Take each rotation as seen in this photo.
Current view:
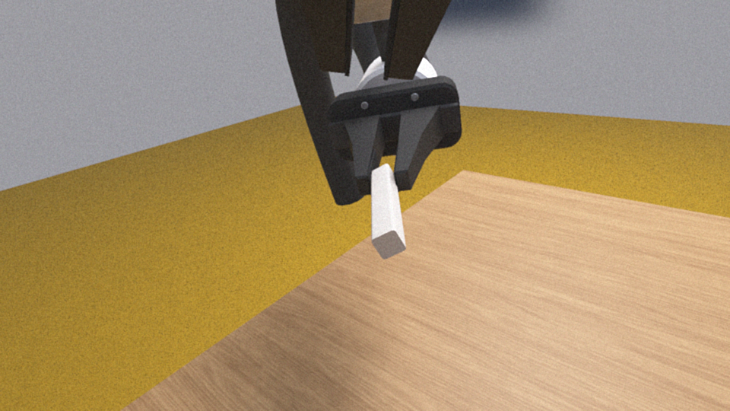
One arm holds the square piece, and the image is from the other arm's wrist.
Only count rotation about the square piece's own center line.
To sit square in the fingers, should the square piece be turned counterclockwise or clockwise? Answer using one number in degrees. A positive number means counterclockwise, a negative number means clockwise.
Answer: -19
